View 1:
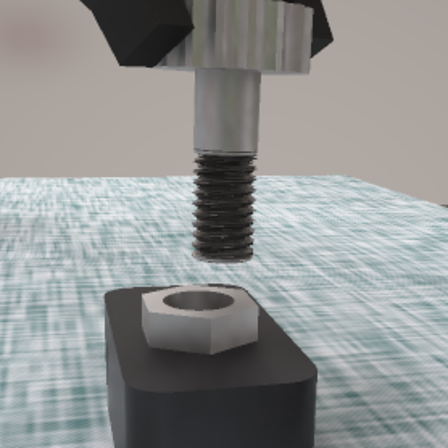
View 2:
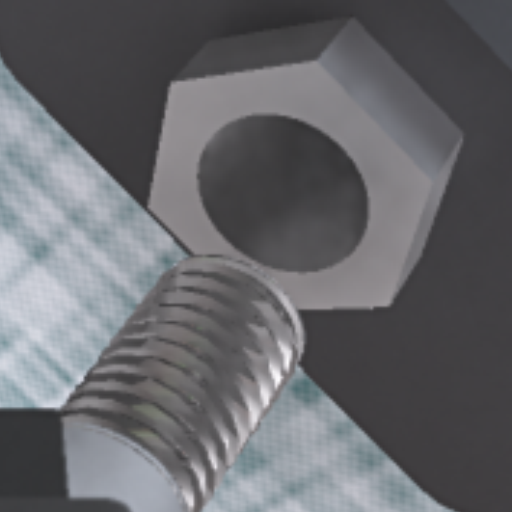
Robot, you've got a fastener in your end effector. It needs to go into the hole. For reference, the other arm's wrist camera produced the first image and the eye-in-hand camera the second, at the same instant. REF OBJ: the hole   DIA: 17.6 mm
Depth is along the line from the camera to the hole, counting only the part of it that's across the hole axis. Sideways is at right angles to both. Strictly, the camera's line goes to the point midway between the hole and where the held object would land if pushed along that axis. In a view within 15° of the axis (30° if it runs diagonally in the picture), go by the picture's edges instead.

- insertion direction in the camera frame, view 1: [-0.02, 0.96, 0.29]
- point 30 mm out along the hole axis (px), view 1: (199, 177)
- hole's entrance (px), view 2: (280, 195)
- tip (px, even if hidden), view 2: (231, 318)
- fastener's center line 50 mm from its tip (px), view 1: (228, 46)
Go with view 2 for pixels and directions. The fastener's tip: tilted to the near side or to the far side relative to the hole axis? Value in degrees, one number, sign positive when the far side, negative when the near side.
-1.3
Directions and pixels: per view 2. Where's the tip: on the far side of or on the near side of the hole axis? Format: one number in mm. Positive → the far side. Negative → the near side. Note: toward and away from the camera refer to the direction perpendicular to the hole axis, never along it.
8
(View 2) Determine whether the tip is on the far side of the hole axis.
yes
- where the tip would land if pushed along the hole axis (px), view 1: (222, 293)
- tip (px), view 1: (222, 257)
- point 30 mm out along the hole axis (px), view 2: (141, 380)
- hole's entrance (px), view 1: (198, 300)
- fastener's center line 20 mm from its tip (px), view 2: (137, 449)
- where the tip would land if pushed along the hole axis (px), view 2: (270, 264)
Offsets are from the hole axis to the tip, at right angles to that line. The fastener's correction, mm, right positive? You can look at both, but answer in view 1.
-6 mm
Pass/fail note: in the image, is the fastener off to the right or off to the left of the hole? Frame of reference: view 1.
Off to the right
